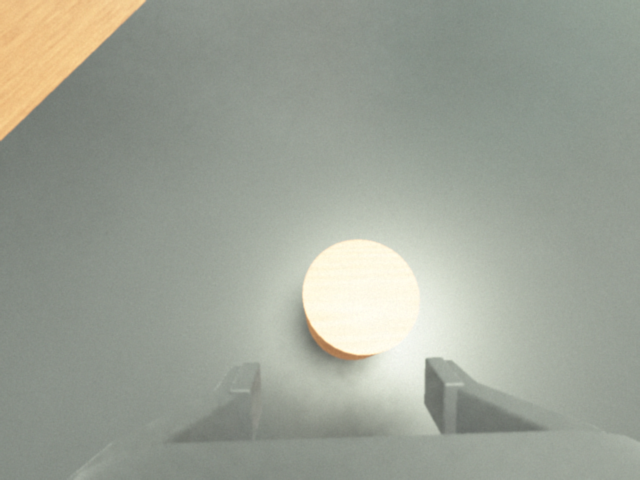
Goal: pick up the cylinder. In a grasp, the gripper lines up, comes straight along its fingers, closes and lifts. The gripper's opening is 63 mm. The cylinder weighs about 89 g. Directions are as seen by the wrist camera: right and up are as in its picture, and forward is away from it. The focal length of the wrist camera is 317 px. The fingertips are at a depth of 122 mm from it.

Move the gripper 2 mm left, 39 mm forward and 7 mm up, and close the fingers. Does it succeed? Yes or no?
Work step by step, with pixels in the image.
Open fingertips: [271, 337] and [395, 334]
Their height above the table: 46 mm
Way in: a finger hits the cylinder at [400, 341].
Answer: No
